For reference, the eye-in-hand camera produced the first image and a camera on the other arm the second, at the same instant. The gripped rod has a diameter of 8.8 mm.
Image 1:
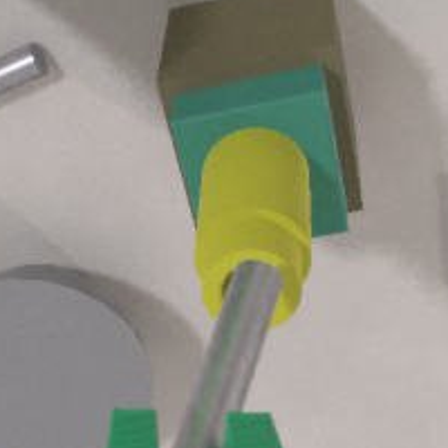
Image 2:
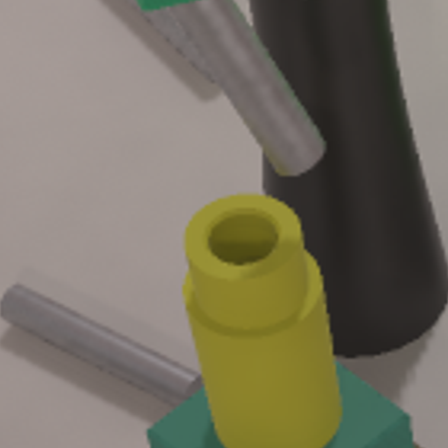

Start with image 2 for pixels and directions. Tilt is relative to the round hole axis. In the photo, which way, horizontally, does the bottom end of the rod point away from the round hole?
Right

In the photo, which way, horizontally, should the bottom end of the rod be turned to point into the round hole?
Left

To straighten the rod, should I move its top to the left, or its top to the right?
Top to the right

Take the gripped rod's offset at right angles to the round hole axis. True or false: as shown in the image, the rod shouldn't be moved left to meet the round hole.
False

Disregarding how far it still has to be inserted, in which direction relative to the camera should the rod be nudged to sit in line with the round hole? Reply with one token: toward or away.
toward

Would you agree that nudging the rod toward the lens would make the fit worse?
No

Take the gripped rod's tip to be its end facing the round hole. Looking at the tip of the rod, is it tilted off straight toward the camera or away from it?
Toward

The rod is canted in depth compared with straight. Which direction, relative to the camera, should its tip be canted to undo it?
Away from the camera
